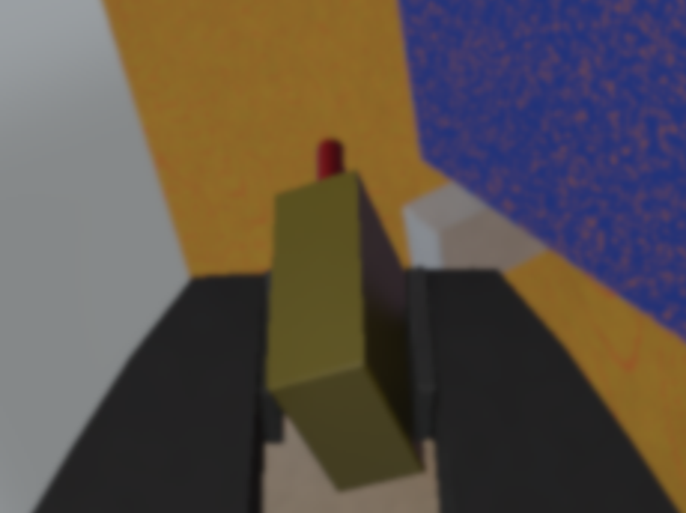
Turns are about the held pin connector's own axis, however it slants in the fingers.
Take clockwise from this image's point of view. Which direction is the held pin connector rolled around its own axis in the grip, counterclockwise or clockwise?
Counterclockwise
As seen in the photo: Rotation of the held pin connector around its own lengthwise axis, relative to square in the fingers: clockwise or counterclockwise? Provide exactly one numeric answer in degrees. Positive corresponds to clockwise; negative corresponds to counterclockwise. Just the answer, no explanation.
-20
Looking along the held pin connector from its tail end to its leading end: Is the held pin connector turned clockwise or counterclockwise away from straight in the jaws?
Counterclockwise
